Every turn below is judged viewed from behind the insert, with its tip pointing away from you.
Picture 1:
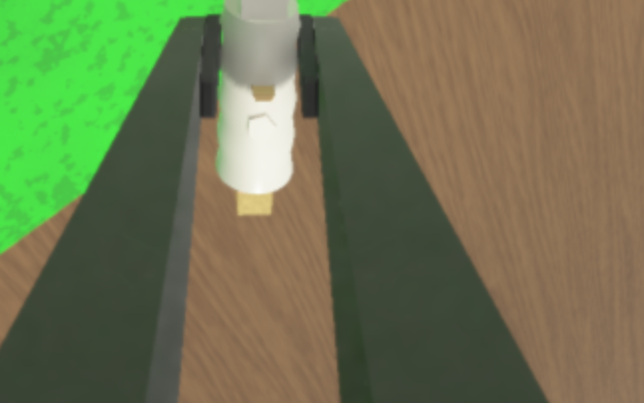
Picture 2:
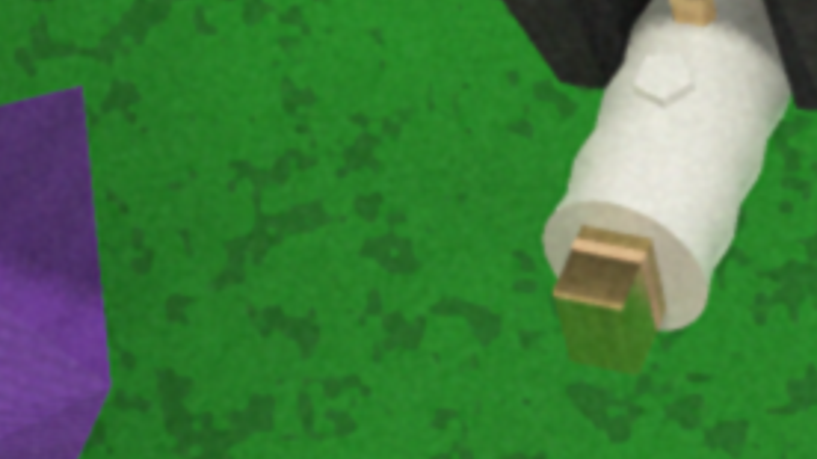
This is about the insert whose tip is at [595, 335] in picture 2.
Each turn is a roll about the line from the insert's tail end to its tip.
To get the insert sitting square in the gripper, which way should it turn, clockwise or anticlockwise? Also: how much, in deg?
clockwise, 5°
